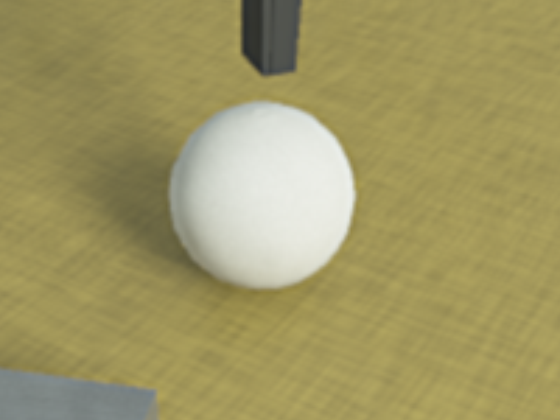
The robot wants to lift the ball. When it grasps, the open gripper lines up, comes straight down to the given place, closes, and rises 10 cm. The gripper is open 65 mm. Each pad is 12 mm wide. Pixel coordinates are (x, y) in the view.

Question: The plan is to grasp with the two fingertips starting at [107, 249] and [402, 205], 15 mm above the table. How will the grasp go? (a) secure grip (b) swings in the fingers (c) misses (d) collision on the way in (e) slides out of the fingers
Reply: a
